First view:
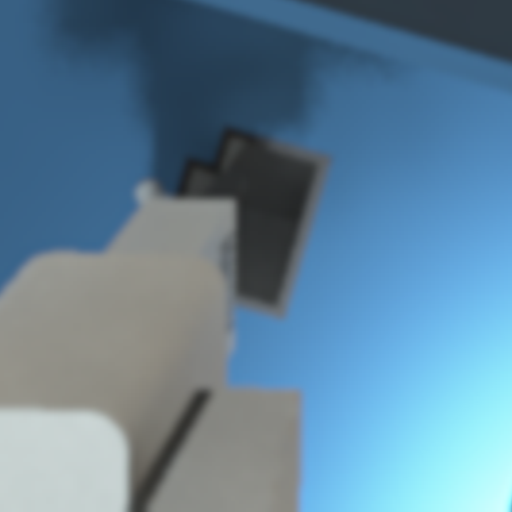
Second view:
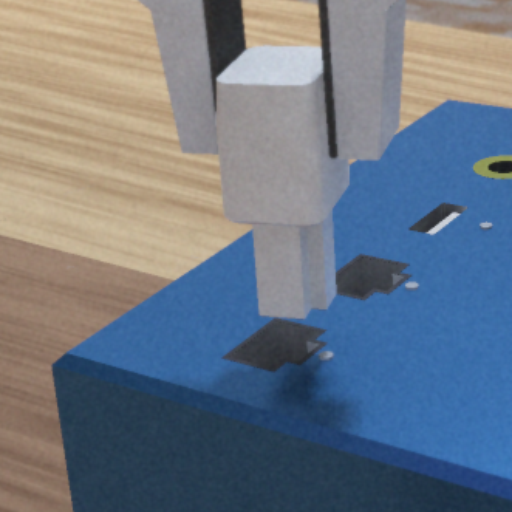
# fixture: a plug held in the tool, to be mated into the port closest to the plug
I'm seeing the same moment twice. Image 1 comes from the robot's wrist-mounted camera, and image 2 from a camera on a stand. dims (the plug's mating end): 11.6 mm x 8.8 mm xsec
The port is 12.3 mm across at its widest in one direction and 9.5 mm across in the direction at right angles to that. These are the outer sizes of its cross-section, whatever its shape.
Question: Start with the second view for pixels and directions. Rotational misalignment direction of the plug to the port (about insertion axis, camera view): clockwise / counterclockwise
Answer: counterclockwise

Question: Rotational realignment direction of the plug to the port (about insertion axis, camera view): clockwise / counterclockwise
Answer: clockwise

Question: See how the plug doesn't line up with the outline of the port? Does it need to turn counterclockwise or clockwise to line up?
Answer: clockwise

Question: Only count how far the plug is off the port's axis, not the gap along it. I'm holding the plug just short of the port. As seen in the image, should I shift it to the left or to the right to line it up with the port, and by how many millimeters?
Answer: To the left, 3.2 mm
